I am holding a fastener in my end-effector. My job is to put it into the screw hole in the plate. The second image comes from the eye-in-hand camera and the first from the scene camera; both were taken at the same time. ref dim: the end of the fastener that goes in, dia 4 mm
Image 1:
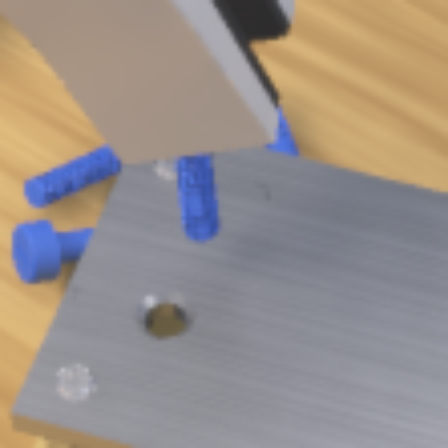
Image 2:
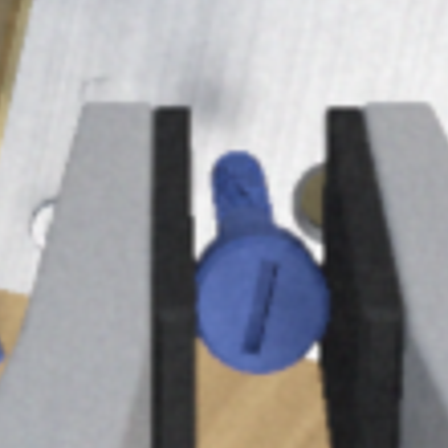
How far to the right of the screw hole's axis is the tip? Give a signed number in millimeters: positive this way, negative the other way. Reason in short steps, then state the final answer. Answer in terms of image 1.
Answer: Tip at (201, 228), screw hole at (165, 315)
Gap along the axis ≈ 6.5 mm
Pushed straight in, it lands at (204, 263)
Its miss has a component of 43.0 px to the right
Scale that way ≈ 9.17 px/mm
Offset = 43.0 / 9.17 = 4.7 mm
=> 4.7

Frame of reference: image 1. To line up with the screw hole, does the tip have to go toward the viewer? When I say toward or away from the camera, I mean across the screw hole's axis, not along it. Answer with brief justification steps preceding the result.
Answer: Image 1: tip at (201, 228), screw hole at (165, 315)
Image 2: tip at (237, 176), screw hole at (333, 203)
Let g be the gap along the axis, d the offset away from image 1's camera, and s the offset to the right in image 1
s ≈ 4.7 mm
In image 1 it looks 9.2 mm out along the axis: 0.58 g + 0.81 d - 0.01 s = 9.2
In image 2 it looks -5.6 mm across the axis (right is positive): -0.98 d + 0.21 s = -5.6
Solving: g = 6.6 mm, d = 6.7 mm
=> Yes
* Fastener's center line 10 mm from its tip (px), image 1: (195, 172)
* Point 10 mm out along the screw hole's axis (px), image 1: (160, 261)
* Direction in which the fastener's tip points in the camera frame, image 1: [0.15, 0.62, 0.77]
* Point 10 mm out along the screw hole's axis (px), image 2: (346, 234)
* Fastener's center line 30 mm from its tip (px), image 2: (259, 301)
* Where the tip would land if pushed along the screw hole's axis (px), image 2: (233, 158)
